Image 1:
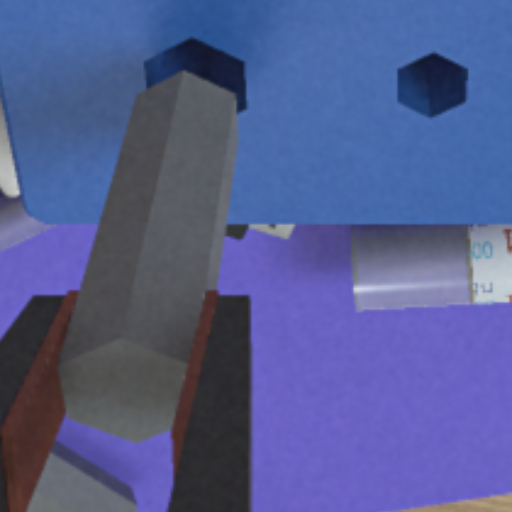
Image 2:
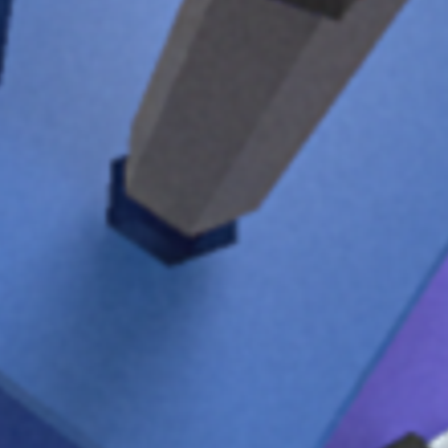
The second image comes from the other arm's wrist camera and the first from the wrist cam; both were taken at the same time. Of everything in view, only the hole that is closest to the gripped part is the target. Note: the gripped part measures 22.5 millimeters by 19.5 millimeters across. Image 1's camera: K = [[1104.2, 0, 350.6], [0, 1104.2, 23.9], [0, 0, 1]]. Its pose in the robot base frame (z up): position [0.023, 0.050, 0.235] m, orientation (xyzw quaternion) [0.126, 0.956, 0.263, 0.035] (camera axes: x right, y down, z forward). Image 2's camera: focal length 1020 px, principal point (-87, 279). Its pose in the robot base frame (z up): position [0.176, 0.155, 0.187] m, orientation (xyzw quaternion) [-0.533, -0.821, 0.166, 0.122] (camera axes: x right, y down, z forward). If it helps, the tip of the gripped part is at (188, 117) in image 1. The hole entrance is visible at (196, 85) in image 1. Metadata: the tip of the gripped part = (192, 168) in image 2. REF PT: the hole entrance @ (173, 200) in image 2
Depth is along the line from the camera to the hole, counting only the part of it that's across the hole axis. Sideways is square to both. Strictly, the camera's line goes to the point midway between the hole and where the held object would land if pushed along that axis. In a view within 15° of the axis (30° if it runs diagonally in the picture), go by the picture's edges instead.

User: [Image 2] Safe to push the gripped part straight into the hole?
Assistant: Yes. It's lined up and straight, so push it straight in.
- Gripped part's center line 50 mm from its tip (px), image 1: (149, 299)
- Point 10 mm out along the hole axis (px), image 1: (190, 113)
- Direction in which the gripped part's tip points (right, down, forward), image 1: [0.00, -0.51, 0.86]
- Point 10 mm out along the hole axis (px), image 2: (190, 169)
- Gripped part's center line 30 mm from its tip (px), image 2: (259, 45)
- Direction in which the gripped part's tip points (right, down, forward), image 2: [-0.03, 0.40, 0.91]
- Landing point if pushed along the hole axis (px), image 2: (173, 203)
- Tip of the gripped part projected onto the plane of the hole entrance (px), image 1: (194, 86)
